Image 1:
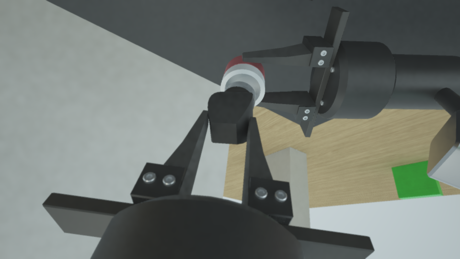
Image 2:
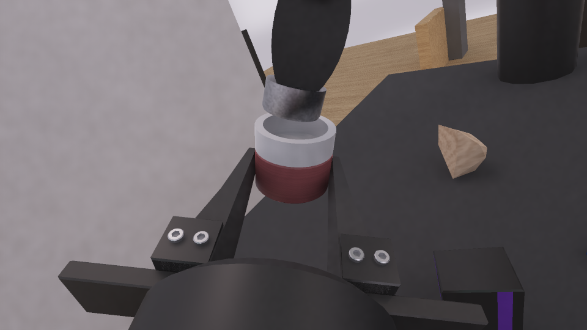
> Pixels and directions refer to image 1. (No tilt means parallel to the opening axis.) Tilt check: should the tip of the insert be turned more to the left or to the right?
left
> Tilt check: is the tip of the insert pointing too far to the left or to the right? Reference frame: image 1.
right
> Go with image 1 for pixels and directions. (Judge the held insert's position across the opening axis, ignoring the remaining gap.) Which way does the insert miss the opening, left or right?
left
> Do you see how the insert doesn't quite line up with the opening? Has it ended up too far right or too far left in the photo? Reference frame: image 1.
It's ended up too far left.
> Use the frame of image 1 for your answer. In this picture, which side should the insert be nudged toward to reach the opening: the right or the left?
It should be nudged toward the right.
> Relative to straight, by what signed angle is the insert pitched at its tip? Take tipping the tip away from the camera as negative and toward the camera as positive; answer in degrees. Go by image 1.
-7°
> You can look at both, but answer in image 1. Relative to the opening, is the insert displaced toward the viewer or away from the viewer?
Away from the viewer
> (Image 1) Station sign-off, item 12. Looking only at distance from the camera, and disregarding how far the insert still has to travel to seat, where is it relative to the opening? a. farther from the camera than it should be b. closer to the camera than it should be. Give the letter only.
a
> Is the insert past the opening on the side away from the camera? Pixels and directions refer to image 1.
Yes
